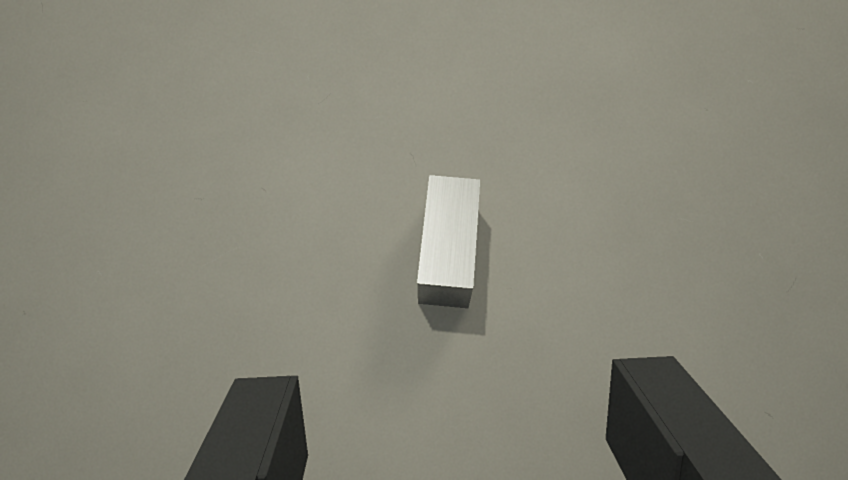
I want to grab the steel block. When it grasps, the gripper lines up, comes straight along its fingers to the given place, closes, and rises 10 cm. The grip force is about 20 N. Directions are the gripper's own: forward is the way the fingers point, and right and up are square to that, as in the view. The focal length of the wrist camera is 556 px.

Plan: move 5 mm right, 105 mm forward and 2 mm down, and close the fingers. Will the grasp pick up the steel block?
Yes

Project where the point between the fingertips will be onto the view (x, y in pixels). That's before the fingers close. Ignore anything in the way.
[444, 259]

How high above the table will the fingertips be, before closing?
19 mm
